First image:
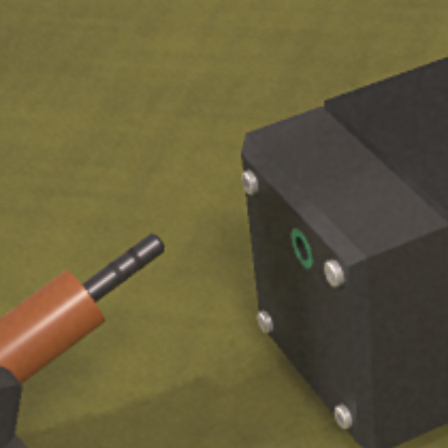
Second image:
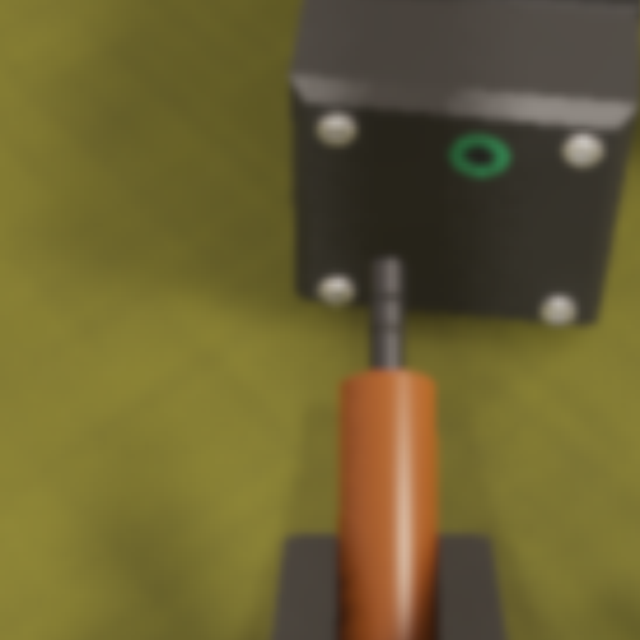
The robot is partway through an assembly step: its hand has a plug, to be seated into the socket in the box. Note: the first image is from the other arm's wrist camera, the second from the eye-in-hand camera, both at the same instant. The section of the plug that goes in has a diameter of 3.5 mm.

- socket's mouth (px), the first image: (301, 248)
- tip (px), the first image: (159, 240)
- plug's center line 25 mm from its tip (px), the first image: (26, 339)
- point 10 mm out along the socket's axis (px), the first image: (244, 271)
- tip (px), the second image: (386, 260)
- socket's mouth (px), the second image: (479, 155)
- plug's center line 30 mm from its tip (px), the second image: (387, 540)
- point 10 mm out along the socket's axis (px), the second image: (473, 223)
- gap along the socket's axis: 19.6 mm
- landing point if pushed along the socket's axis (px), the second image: (403, 123)
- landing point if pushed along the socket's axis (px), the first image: (273, 198)

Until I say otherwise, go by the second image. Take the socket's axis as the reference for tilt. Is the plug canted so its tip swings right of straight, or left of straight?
Left

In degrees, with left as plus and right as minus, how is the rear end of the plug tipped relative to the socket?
-6°

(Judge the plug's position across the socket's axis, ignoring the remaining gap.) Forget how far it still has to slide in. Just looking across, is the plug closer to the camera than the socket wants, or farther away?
closer

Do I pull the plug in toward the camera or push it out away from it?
Push it out away from the camera, 4.0 mm.

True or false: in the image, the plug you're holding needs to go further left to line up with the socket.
False

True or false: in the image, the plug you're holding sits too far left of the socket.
True

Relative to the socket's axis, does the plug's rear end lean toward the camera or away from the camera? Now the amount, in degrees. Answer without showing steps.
away, 15°

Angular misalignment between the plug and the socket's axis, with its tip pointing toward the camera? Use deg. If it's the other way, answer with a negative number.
15

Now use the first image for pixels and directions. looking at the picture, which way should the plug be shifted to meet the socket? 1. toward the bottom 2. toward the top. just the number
1

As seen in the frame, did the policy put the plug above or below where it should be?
Above
